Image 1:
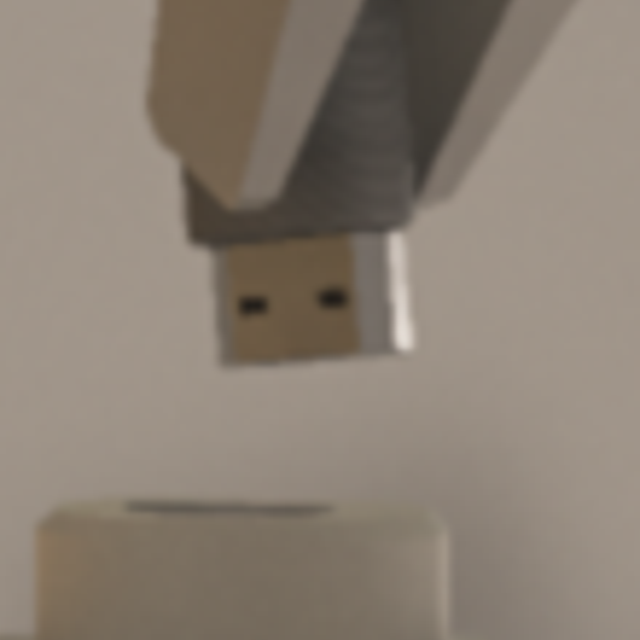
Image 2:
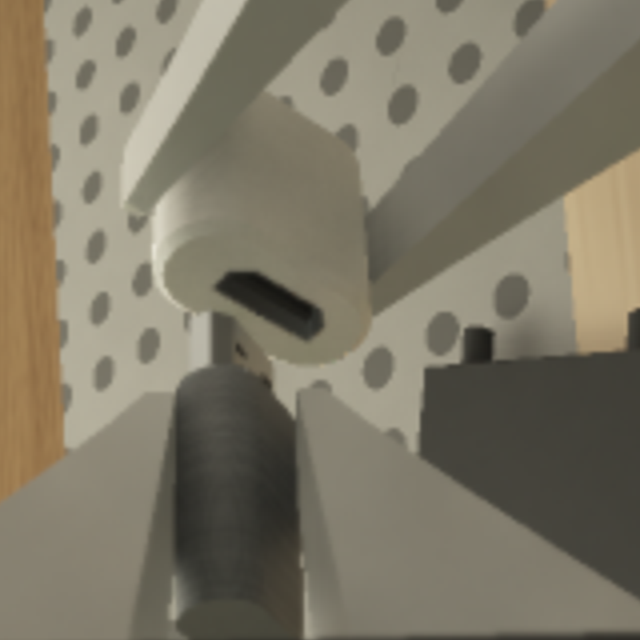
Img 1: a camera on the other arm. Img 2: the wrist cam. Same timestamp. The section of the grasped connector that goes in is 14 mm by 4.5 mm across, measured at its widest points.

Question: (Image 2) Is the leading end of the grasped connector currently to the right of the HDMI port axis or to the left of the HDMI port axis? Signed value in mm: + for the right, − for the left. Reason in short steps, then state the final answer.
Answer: Tip at (236, 343), HDMI port at (274, 302)
Gap along the axis ≈ 10.8 mm
Pushed straight in, it lands at (236, 281)
Its miss has a component of 37.3 px to the left
Scale that way ≈ 8.2 px/mm
Offset = 37.3 / 8.2 = 4.5 mm
Final answer: -4.5
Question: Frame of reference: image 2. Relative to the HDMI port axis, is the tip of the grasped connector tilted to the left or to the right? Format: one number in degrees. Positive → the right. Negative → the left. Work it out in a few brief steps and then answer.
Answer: Tip at (236, 343)
30 mm back along its center line: (239, 567)
If it were straight, that would be at (233, 548)
The difference has a component of 5.6 px to the right
At about 9.69 px/mm, that's 5.6 / 9.69 = 0.6 mm
Its tail end leans asin(0.6 / 30) = 1° that way, so its tip points to the left
Final answer: -1
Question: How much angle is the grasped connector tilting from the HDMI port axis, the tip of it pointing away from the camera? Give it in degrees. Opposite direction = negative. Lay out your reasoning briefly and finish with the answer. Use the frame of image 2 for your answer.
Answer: If it were straight, the grasped connector would be seen about 44° from end-on
It's seen about 51° from end-on
Its tail end leans 51 - 44 = 7° further from the camera, so its tip points nearer to the camera
Final answer: -7
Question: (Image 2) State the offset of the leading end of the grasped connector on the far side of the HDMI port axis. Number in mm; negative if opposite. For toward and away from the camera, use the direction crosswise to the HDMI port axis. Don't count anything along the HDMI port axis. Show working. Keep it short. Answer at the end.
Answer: Image 2: tip at (236, 343), HDMI port at (274, 302)
Image 1: tip at (309, 361), HDMI port at (228, 509)
Let g be the gap along the axis, d the offset away from image 2's camera, and s the offset to the right in image 2
s ≈ -4.6 mm
In image 2 it looks 4.7 mm out along the axis: 0.68 g + 0.73 d + 0.01 s = 4.7
In image 1 it looks 10.7 mm out along the axis: 0.99 g + 0.09 d - 0.07 s = 10.7
Solving: g = 10.8 mm, d = -3.6 mm
Final answer: -3.6
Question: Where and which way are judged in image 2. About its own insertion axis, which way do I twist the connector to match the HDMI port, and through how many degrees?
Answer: Counterclockwise, through 24 degrees.
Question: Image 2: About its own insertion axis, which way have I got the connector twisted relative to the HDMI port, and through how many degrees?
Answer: Clockwise, through 24 degrees.
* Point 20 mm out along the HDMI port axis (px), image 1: (231, 233)
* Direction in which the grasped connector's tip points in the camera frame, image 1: [0.07, 1.00, -0.01]
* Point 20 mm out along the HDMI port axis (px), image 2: (276, 422)
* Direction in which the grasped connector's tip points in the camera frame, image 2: [-0.03, -0.73, 0.68]
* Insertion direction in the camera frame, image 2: [-0.01, -0.65, 0.76]
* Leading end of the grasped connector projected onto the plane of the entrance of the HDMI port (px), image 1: (307, 510)
